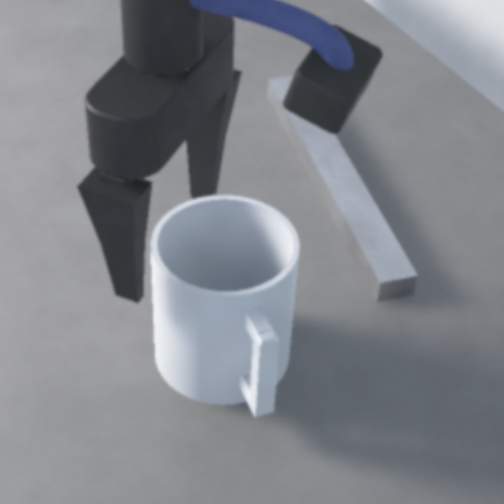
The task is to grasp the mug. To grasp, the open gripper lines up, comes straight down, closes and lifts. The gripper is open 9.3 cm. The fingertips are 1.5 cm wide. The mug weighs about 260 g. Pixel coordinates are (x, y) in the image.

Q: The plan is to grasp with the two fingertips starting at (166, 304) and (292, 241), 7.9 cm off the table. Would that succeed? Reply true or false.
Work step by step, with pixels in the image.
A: Way in: clear.
The fingers overlap it by 1.7 cm from their tips.
Width at the pads: 8.5 cm
Once gripped, the pads press on it head-on.
Weight: about 260 g
Center of mass: (226, 315), 0.4 cm horizontally from the middle of where it's gripped
The pads can hold that.
Answer: true
